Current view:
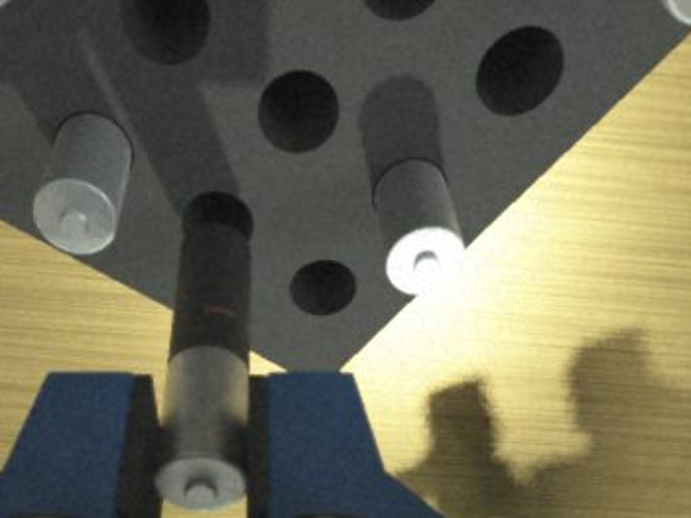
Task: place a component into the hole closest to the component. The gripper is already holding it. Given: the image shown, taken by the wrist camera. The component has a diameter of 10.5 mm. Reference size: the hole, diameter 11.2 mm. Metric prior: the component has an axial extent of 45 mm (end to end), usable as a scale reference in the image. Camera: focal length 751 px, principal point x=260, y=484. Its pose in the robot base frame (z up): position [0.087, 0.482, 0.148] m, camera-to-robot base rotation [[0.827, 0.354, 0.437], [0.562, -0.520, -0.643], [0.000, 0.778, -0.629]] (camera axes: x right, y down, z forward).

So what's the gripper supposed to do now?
It's lined up and straight, so slide it straight in.
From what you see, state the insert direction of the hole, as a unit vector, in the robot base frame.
[0.00, 0.00, -1.00]
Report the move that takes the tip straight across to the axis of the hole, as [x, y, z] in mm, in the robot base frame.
[0.0, 0.0, 0.0]
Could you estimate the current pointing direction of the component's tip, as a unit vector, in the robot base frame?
[0.00, 0.00, -1.00]
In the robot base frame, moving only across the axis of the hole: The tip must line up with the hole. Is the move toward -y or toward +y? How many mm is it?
0 mm
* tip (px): x=215, y=253
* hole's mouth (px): x=217, y=225
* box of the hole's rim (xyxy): [181, 191, 253, 256]
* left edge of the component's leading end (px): x=181, y=250
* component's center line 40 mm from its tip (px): x=202, y=458
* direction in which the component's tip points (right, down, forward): [0.00, -0.78, 0.63]
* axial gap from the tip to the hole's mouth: 7 mm
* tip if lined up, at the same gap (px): x=215, y=253
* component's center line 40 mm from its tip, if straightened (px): x=202, y=458
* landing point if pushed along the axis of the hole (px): x=217, y=225
